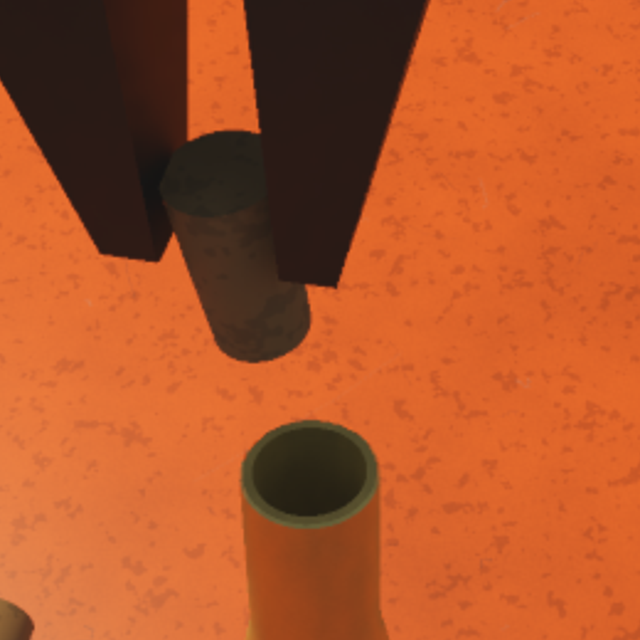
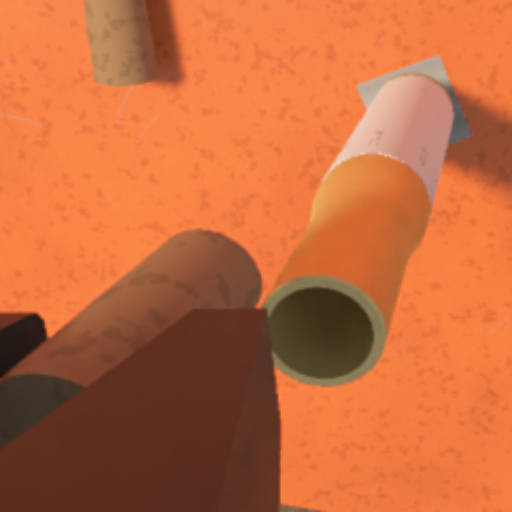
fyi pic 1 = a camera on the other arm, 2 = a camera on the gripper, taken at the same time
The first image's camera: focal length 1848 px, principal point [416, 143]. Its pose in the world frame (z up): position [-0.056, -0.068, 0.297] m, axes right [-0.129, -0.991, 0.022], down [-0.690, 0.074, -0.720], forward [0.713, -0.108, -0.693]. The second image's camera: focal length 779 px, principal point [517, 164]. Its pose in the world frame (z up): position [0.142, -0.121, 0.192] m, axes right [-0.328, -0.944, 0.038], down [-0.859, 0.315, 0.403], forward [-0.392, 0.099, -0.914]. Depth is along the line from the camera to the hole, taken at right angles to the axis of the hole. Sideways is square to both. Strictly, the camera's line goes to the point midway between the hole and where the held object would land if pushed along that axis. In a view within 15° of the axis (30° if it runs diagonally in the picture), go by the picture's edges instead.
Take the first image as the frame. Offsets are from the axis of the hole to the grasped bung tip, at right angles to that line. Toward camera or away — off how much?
16.8 mm away from the camera.
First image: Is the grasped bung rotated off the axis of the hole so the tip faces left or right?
right
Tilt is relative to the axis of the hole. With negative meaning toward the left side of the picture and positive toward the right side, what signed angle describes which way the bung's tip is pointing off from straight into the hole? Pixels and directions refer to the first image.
+8°
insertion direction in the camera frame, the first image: [-0.01, 0.77, 0.64]
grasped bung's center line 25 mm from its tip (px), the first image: [225, 189]
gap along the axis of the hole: 0.0102 m
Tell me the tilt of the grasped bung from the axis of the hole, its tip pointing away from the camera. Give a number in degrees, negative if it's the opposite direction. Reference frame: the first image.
2
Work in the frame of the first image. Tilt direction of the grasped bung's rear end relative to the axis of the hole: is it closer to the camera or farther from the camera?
closer
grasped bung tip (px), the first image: [262, 324]
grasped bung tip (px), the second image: [210, 276]
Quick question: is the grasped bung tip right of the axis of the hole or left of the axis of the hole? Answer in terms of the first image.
left
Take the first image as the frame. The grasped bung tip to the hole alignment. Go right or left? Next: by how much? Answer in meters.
right, 0.0052 m
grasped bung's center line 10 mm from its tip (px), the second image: [167, 324]
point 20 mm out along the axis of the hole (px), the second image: [281, 426]
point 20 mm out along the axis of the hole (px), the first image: [305, 362]
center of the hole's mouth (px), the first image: [309, 470]
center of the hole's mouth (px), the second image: [320, 333]
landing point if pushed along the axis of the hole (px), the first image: [265, 378]
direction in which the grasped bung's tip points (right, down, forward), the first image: [0.13, 0.73, 0.67]
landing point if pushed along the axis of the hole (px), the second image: [237, 240]
